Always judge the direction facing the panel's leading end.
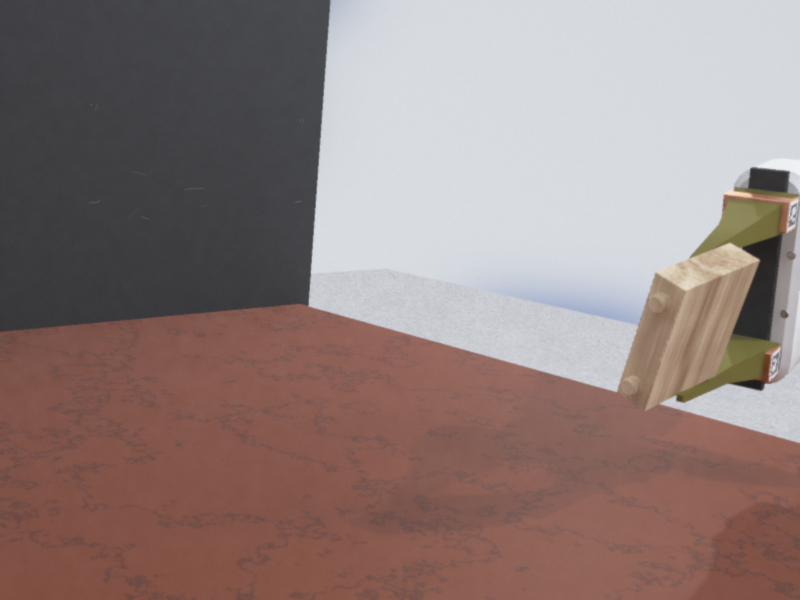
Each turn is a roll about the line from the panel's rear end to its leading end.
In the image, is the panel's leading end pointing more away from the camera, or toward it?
toward

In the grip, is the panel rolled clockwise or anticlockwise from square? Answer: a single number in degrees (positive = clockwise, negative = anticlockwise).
+17
